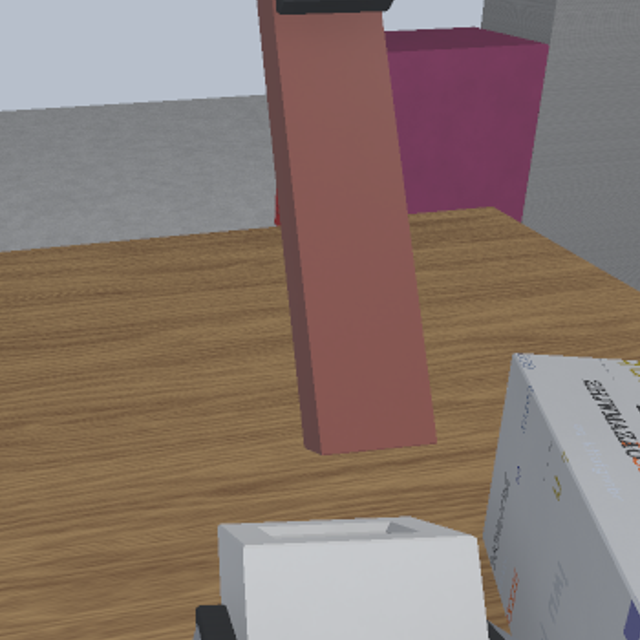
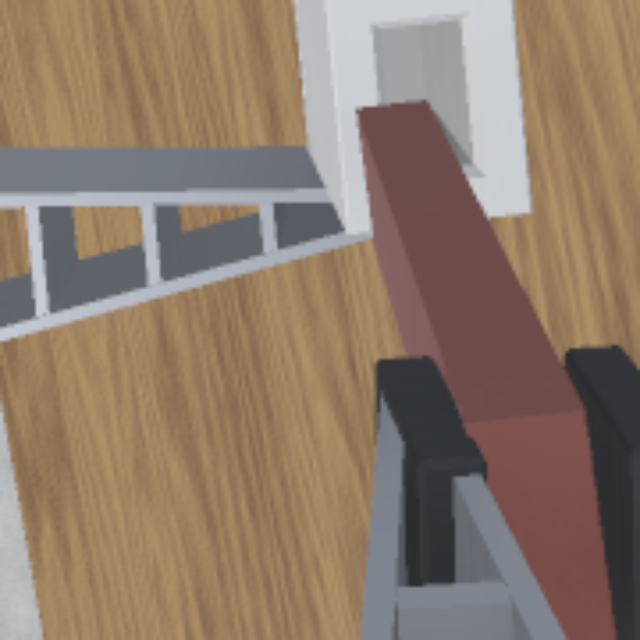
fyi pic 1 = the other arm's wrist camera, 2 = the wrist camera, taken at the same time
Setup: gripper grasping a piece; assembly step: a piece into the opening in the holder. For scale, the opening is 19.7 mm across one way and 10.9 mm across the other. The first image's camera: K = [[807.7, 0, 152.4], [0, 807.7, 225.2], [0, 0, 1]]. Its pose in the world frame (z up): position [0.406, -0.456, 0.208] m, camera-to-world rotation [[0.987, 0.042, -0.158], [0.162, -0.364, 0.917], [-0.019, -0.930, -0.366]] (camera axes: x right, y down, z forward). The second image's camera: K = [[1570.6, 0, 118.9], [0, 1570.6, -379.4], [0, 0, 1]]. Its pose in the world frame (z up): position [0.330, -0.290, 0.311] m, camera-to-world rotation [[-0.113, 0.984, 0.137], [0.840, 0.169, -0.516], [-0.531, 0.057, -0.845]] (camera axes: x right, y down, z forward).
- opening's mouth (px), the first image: [335, 529]
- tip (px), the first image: [369, 446]
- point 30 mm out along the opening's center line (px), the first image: [320, 336]
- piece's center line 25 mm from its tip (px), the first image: [349, 282]
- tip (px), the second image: [400, 174]
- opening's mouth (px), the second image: [429, 100]
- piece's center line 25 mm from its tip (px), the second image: [431, 252]
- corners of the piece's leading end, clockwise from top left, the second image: [355, 107], [426, 99], [446, 241], [374, 249]
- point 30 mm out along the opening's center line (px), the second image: [495, 190]
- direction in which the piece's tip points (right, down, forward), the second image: [0.05, 0.01, 1.00]
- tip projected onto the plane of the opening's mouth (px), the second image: [378, 137]
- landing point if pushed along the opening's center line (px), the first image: [377, 534]

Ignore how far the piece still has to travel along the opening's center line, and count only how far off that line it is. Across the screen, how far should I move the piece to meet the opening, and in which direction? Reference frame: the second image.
6.7 mm to the right

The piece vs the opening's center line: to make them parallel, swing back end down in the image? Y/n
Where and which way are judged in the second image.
yes

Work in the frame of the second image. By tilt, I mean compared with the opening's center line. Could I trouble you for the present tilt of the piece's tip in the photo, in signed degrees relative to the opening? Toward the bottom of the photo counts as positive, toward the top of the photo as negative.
+2.8°

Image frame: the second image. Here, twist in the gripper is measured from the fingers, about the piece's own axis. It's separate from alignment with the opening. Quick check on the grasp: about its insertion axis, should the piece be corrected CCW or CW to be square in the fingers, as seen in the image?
CW

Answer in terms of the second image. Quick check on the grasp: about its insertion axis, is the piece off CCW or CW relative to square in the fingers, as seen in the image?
CCW

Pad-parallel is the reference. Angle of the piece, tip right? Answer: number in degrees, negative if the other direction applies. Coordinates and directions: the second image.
5.9

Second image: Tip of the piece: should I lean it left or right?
Left.

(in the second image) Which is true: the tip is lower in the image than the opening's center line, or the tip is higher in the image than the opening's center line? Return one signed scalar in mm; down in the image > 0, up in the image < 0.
4.9

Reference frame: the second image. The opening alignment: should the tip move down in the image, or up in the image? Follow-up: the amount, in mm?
4.9 mm up

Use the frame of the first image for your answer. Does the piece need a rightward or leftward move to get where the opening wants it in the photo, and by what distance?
Leftward, 6.0 mm
